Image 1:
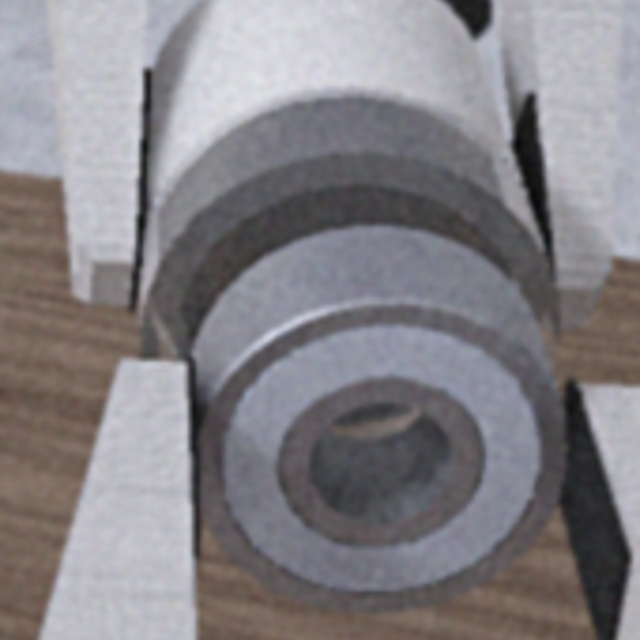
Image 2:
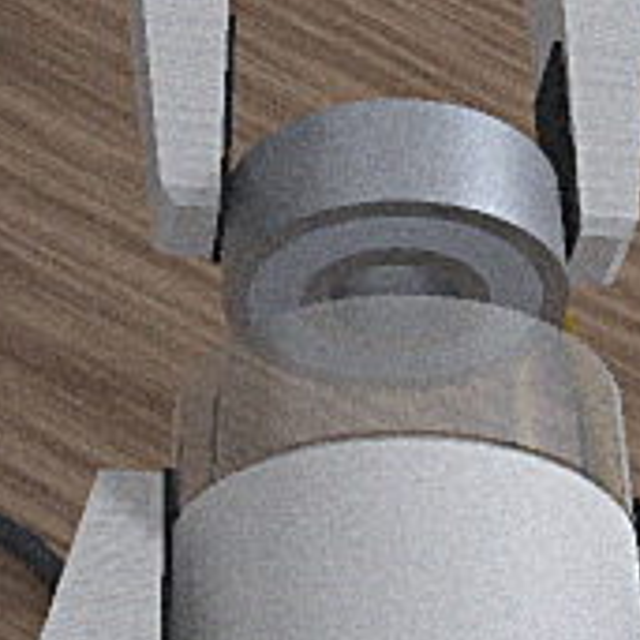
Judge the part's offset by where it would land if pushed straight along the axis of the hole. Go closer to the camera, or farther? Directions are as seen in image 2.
Farther.
